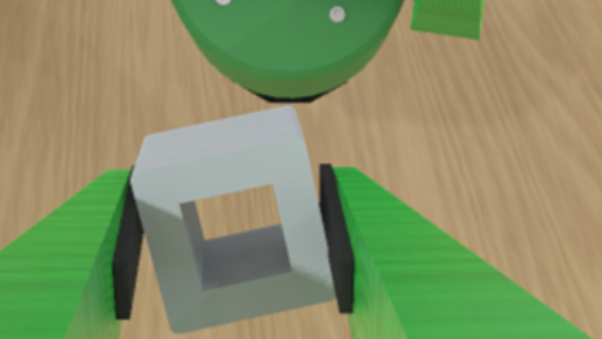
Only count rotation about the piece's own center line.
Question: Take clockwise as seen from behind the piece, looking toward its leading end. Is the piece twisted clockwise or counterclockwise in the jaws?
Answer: Counterclockwise
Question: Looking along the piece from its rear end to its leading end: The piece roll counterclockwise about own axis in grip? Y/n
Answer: Yes
